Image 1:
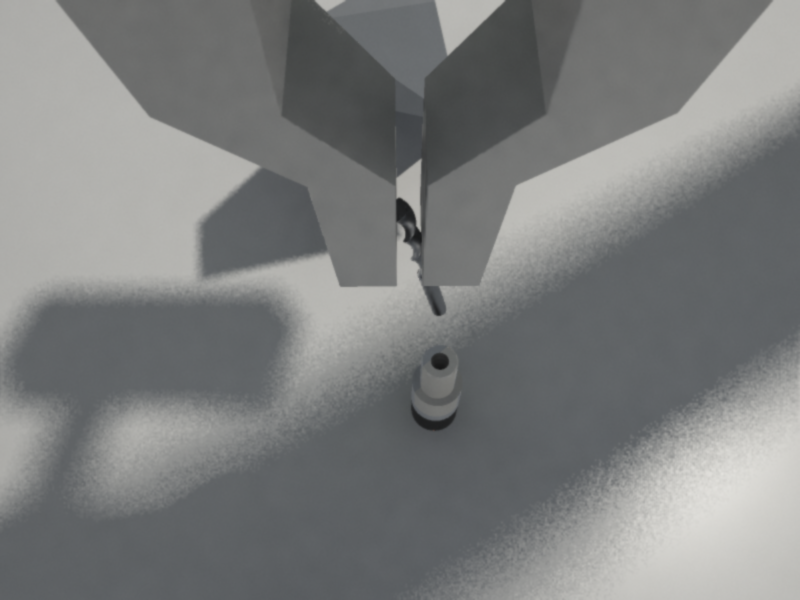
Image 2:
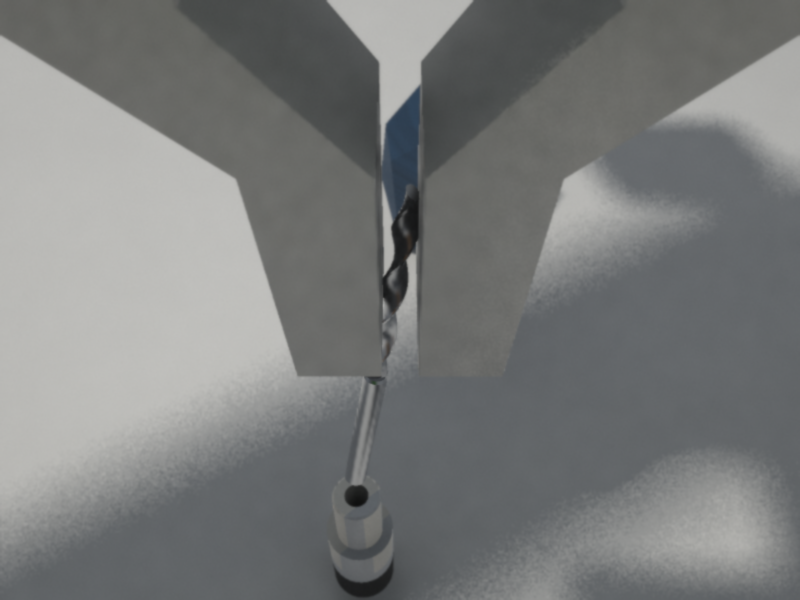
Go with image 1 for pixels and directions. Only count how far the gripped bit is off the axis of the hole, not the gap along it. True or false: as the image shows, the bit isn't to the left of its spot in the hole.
False

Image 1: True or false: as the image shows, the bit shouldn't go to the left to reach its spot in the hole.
True

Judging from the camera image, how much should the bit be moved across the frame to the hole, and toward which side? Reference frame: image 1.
1.6 mm toward the right

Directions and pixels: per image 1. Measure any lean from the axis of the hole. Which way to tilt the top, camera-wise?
Away from the camera.

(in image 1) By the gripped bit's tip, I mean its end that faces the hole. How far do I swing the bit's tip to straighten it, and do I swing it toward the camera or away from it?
10°, toward the camera

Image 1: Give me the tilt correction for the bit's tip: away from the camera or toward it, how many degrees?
Toward the camera, 10°

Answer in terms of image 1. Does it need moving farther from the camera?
No.

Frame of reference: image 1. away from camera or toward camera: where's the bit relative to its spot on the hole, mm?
away from camera, 5.0 mm

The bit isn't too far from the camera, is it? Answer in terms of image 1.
Yes, it is.

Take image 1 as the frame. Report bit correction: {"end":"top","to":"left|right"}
{"end":"top","to":"right"}
